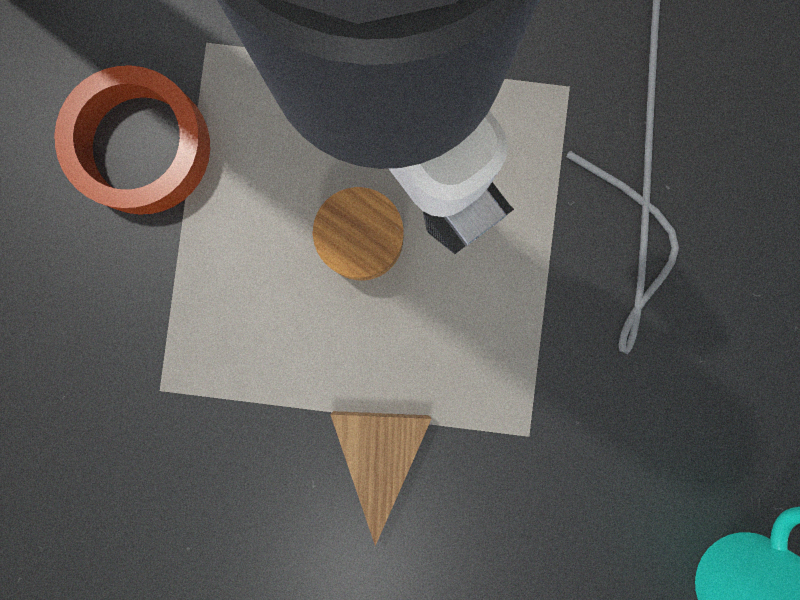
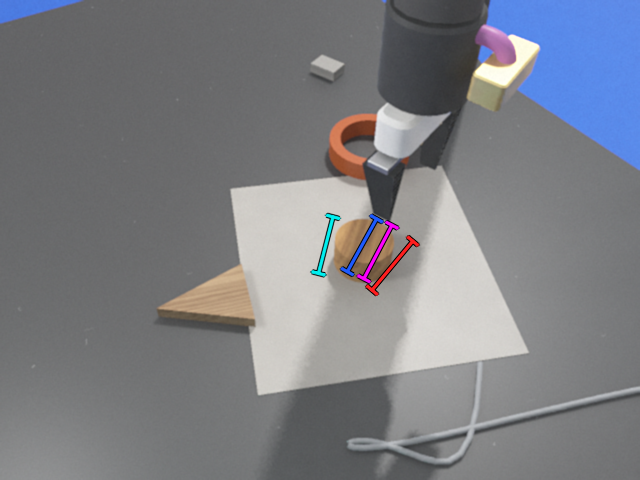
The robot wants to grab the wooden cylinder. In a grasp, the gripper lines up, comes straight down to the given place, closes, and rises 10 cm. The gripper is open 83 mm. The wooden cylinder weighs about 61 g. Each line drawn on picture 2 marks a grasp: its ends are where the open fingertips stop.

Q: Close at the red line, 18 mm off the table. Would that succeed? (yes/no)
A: no
